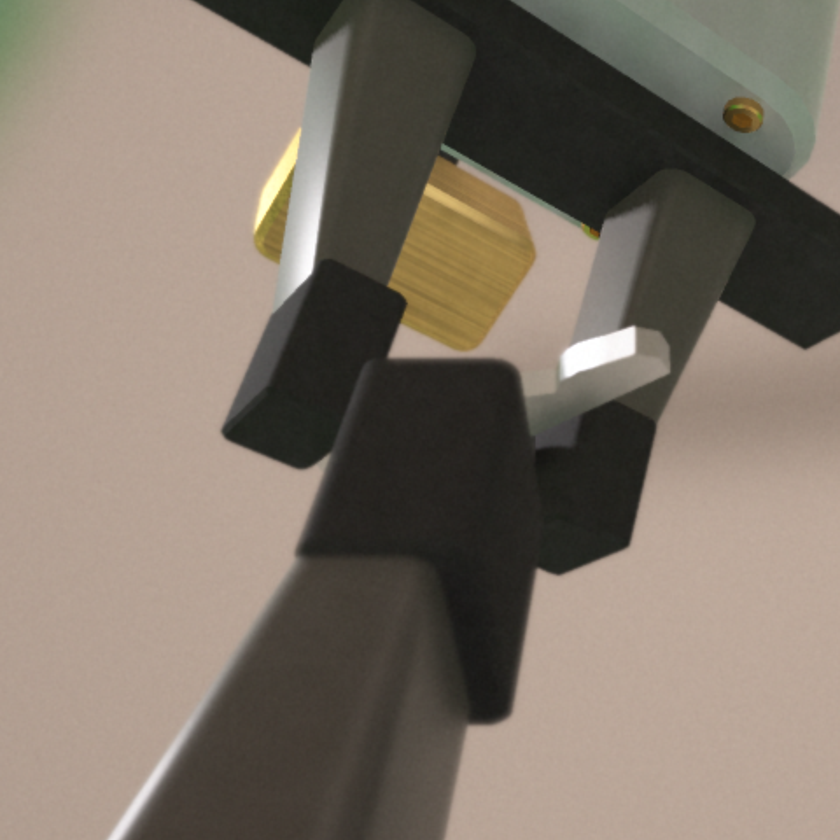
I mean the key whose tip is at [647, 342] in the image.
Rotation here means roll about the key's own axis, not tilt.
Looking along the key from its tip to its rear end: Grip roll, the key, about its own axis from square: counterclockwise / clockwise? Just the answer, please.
counterclockwise

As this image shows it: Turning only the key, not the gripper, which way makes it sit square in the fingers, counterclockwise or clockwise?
clockwise
